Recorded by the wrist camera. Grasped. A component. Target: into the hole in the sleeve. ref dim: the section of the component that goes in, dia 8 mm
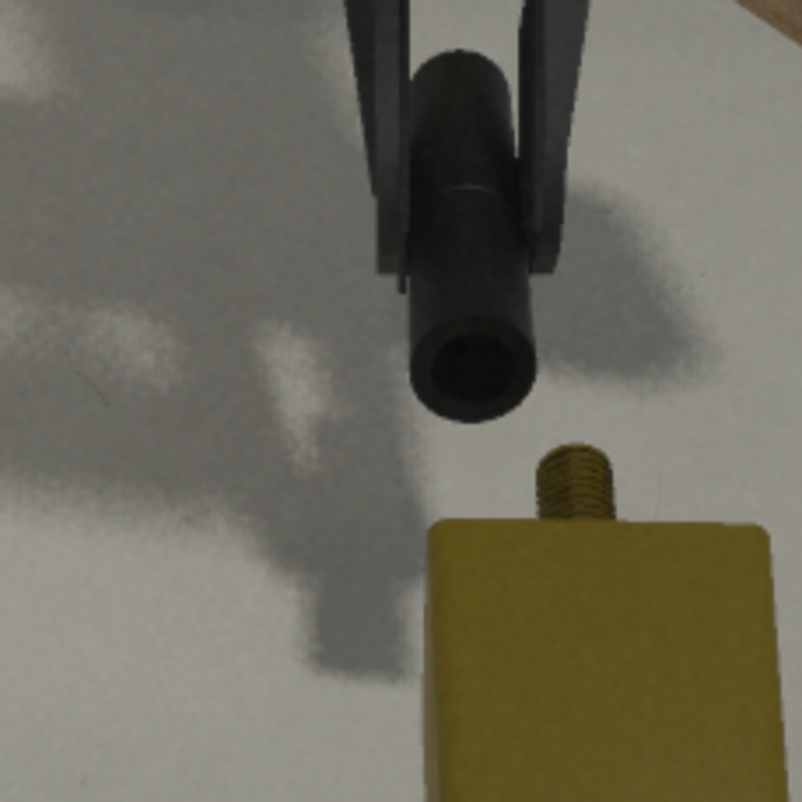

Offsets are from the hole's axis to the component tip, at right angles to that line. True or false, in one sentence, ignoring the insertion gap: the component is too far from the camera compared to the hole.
True, it is too far from the camera.

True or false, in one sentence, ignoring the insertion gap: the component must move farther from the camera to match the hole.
False, it must not move farther from the camera.

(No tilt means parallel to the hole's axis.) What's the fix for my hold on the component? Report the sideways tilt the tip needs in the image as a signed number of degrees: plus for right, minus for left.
-2°

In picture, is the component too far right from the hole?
Yes

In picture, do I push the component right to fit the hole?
No

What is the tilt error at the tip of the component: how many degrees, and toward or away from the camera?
4° toward the camera

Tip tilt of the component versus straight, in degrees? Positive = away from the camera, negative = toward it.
-4°
